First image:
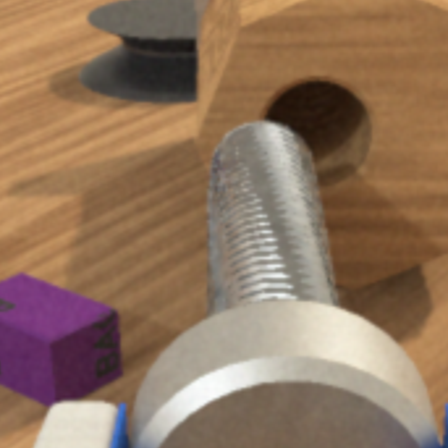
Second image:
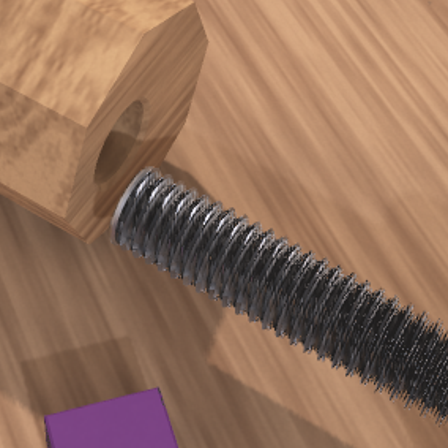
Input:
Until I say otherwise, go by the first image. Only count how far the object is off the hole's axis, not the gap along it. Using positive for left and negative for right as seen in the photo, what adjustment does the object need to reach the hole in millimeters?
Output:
-11.2 mm

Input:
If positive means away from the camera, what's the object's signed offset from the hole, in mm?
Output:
+1.6 mm

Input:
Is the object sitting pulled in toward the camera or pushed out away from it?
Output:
Pushed out away from the camera, 1.6 mm.
